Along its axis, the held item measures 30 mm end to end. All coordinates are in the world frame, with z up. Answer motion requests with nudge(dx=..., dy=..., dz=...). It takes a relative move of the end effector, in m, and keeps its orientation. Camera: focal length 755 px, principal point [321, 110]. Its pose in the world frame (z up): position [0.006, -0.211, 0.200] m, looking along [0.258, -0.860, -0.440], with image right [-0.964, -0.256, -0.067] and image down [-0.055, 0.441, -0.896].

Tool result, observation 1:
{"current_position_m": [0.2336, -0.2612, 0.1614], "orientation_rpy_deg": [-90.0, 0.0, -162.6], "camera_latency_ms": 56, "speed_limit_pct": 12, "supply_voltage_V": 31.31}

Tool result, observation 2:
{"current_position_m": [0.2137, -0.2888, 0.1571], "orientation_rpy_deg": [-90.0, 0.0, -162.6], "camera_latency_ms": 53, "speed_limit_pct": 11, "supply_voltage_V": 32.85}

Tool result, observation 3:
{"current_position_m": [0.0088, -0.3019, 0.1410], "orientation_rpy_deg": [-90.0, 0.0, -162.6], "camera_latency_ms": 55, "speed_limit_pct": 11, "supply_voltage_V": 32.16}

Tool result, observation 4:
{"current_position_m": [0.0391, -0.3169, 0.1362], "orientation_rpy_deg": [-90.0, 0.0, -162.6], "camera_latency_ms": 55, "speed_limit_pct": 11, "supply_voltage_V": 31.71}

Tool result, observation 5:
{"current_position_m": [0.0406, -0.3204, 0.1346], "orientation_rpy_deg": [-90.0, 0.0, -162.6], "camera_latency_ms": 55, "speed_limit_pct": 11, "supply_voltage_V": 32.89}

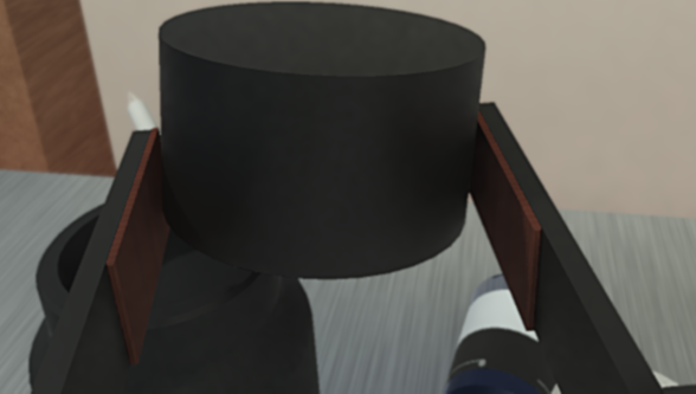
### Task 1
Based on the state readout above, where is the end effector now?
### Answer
[0.0406, -0.3204, 0.1346]
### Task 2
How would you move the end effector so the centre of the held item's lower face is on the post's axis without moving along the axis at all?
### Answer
nudge(dx=0.0336, dy=-0.0017, dz=0.0000)
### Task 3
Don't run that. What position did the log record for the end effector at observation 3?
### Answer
[0.0088, -0.3019, 0.1410]
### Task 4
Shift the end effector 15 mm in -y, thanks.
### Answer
nudge(dx=0.0000, dy=-0.0150, dz=0.0000)
